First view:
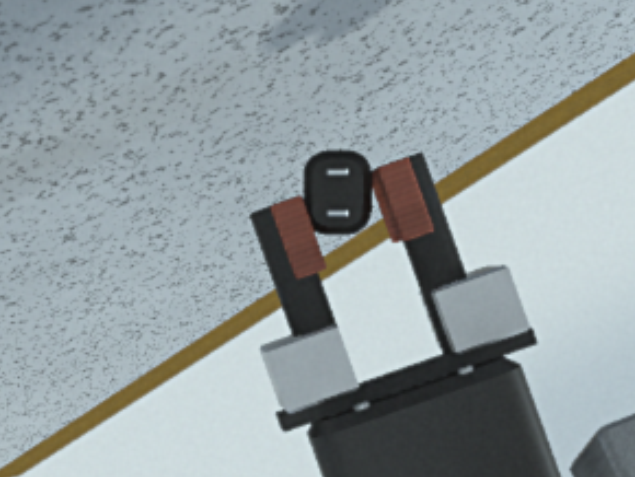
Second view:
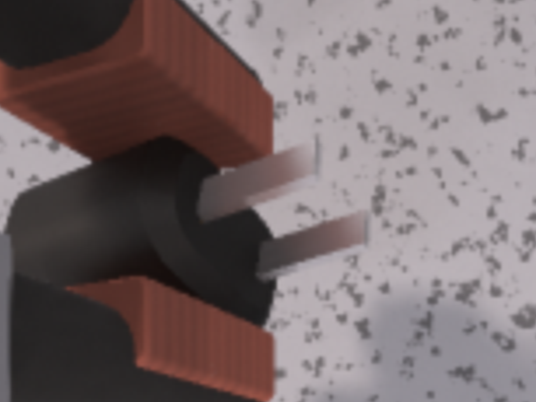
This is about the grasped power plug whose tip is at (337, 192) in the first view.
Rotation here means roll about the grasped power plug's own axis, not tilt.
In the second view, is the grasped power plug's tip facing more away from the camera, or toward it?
toward

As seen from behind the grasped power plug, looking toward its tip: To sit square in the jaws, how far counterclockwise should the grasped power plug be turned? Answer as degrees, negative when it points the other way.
-19.4
